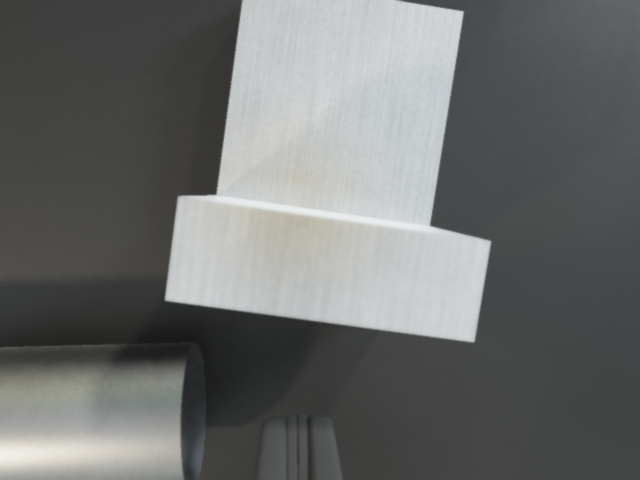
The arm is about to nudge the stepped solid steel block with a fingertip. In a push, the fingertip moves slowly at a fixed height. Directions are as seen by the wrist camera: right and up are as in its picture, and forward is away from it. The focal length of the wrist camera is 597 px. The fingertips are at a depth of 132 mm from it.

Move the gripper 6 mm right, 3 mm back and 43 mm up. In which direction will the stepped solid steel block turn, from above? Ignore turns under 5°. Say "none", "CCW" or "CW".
none
